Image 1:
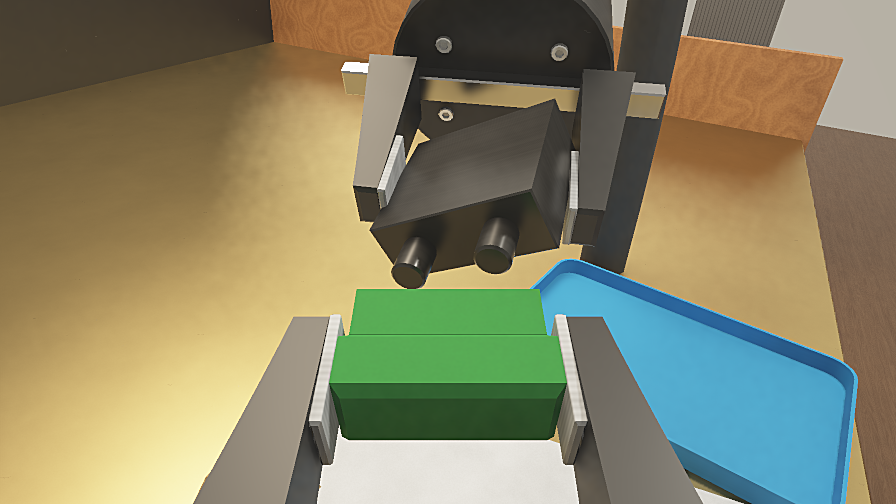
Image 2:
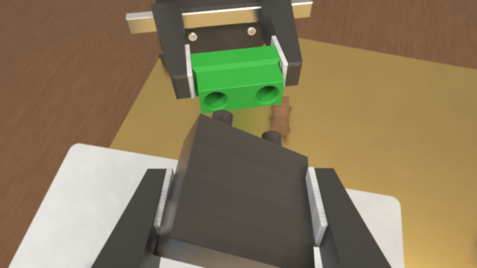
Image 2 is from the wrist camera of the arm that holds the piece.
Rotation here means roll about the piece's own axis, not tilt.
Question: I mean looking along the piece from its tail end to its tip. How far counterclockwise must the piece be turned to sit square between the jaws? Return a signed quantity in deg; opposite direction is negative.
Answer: 27

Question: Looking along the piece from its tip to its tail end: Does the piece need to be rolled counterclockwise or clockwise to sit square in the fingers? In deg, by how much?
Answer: clockwise, 27°

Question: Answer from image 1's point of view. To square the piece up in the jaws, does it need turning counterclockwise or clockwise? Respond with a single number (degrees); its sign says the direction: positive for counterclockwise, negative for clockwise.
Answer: -27
